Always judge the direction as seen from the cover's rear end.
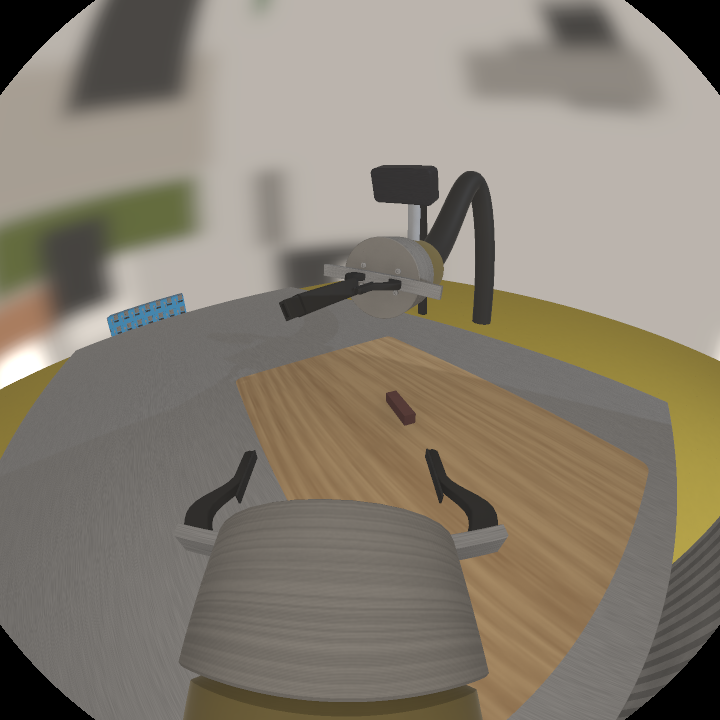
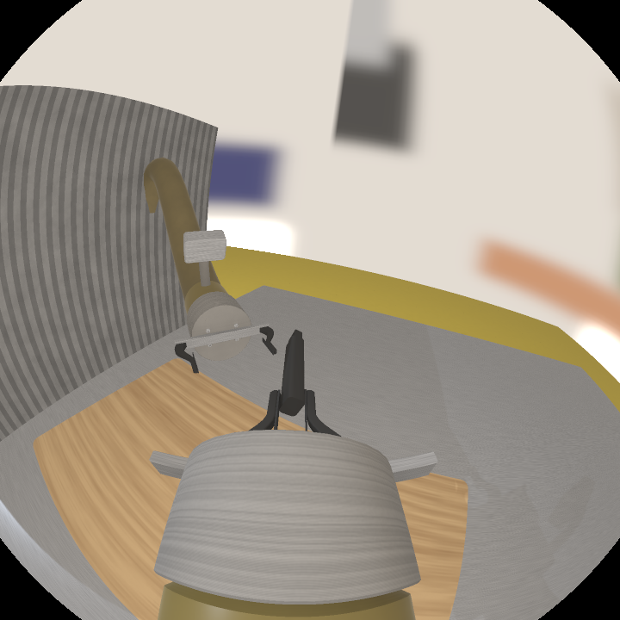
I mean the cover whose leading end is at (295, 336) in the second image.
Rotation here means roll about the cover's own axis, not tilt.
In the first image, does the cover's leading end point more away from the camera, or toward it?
toward
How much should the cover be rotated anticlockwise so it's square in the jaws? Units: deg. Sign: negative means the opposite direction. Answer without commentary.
+30
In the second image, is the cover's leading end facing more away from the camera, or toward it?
away
